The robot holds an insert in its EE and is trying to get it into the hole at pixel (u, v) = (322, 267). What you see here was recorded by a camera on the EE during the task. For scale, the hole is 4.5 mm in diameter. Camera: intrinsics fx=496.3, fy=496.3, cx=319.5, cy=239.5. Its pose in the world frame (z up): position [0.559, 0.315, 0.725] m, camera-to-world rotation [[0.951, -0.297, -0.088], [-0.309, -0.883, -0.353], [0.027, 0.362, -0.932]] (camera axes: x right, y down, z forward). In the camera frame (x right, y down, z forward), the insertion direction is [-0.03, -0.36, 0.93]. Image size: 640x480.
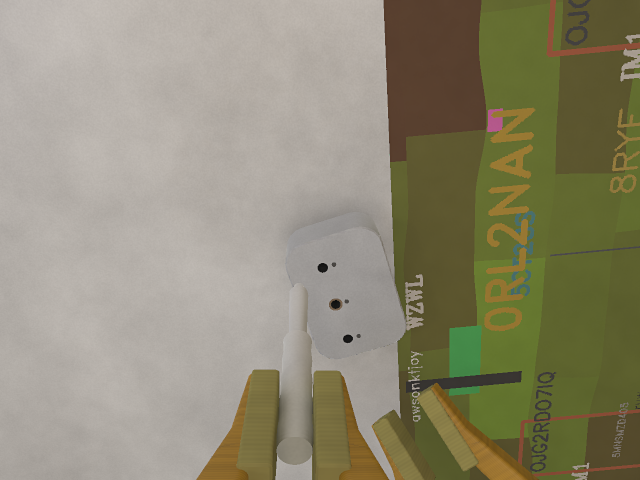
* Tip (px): (299, 287)
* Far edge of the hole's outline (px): (322, 272)
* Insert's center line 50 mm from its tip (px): (297, 363)
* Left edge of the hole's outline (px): (317, 268)
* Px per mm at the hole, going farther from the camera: 2.1
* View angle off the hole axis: 25 degrees
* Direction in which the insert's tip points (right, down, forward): [-0.03, -0.36, 0.93]
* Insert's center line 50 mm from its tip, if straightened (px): (297, 363)
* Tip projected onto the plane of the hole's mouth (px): (299, 260)
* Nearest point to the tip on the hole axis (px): (324, 294)
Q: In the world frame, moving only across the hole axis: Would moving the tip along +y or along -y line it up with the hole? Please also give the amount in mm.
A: -y, 7 mm
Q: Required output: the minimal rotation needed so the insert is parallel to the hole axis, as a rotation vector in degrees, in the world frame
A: [0, 0, 0]
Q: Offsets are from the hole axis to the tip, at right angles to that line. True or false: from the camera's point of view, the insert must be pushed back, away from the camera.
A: True
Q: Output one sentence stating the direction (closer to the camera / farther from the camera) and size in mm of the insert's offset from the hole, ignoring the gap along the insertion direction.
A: The insert is 4 mm closer to the camera.
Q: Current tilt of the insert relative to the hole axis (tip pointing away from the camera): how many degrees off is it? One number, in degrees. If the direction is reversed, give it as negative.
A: 0
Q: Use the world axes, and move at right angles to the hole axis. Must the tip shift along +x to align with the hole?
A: Yes
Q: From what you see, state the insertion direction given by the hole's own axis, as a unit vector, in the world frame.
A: [0.00, 0.00, -1.00]
